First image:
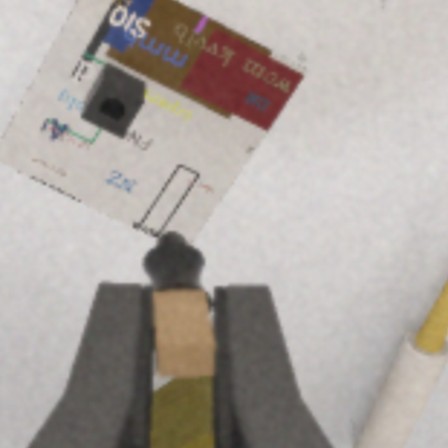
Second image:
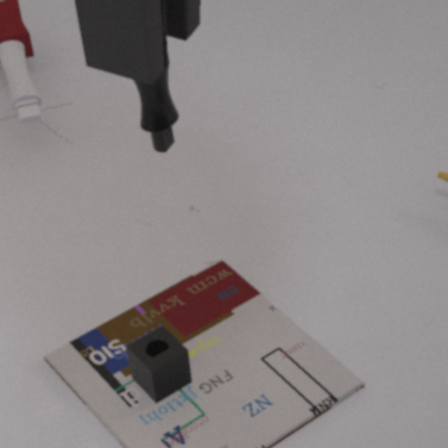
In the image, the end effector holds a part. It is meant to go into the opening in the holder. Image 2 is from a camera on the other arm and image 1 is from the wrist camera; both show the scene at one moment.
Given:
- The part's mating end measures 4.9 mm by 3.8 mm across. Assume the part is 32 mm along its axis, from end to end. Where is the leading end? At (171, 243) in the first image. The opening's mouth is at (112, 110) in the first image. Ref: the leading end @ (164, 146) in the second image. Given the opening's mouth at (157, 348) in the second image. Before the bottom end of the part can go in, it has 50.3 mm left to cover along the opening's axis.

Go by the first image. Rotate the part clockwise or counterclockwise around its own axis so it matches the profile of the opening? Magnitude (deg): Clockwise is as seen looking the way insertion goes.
29° clockwise
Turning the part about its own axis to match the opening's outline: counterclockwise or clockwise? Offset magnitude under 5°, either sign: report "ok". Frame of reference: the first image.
clockwise
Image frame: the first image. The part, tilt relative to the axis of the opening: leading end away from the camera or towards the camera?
away
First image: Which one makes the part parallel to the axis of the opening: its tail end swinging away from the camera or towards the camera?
away
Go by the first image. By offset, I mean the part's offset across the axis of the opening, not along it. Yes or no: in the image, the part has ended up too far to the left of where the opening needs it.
No
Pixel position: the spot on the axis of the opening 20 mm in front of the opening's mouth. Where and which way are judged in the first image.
(106, 151)
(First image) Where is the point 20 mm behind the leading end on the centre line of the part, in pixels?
(179, 310)
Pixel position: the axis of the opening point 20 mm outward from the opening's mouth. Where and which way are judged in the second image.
(148, 287)
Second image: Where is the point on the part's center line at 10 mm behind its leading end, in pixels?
(156, 105)
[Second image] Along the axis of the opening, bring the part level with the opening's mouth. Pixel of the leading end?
(184, 314)
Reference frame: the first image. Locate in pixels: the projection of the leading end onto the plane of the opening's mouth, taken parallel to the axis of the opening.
(168, 116)
